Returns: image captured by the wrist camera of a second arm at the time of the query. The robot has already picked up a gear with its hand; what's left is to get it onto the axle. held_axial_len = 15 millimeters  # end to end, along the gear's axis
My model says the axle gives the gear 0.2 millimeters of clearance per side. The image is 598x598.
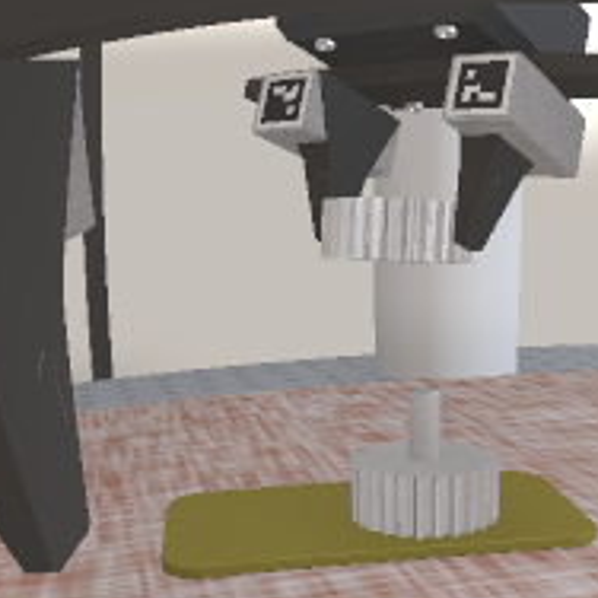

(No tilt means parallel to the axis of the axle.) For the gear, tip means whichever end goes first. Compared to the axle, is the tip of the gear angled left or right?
Left.
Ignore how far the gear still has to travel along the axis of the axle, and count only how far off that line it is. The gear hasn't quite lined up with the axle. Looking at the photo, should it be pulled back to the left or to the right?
It should be pulled back to the right.
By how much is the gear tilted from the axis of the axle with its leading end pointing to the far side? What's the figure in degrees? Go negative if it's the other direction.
-4
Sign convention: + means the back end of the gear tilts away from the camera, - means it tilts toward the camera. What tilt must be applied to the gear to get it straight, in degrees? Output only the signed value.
-4
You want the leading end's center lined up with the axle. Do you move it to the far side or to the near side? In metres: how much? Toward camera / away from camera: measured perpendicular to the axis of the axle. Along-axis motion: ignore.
Can't tell exactly from this view: probably between 0.018 m to the near side and 0.000 m. I'd look again from closer, or from another side.
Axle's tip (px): (425, 390)
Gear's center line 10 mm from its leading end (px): (398, 221)
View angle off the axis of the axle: 79°
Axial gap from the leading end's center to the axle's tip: 0.031 m
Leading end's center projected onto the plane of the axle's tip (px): (396, 382)
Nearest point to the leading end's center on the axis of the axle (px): (426, 263)
